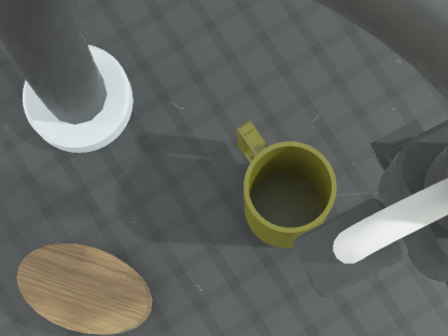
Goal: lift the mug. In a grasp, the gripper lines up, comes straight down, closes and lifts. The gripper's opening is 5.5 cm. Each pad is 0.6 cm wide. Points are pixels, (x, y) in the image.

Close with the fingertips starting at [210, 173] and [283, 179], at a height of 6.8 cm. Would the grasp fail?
No.
